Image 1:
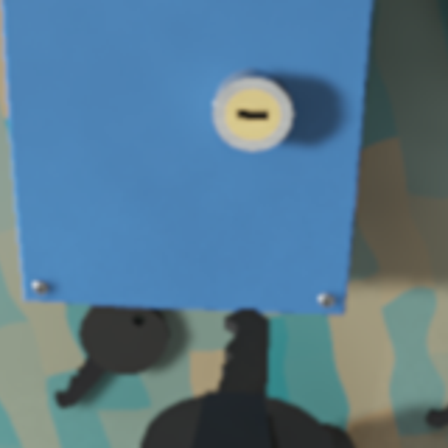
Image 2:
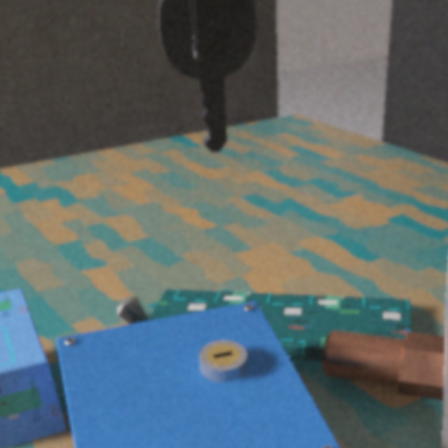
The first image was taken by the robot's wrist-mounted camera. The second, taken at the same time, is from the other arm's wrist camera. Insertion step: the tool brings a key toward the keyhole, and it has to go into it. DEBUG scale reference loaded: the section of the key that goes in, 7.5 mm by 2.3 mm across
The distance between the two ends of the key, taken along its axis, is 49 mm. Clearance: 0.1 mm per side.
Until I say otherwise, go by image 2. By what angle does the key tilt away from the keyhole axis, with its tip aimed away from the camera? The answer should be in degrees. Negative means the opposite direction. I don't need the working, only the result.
2

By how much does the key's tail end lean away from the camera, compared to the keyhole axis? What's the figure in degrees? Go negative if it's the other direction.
-2

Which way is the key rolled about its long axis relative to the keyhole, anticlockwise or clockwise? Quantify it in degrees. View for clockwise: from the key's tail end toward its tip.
clockwise, 1°

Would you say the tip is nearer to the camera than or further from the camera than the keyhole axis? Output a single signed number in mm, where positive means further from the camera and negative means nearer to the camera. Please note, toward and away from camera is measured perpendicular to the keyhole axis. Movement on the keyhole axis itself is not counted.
0
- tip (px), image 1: (247, 313)
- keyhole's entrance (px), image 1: (252, 114)
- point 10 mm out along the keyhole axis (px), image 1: (252, 131)
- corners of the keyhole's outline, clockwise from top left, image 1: (236, 109), (269, 110), (268, 120), (236, 119)
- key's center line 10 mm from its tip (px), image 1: (245, 351)
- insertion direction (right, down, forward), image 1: [0.01, -0.43, 0.90]
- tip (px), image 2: (215, 150)
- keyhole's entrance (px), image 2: (223, 354)
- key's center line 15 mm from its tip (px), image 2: (212, 101)
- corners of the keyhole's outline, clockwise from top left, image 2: (212, 354), (231, 351), (233, 354), (214, 358)
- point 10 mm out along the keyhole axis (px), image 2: (222, 335)
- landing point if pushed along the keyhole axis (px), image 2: (224, 355)
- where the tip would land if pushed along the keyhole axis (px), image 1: (254, 116)

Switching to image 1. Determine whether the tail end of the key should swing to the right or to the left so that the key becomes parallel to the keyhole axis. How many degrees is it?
right, 1°
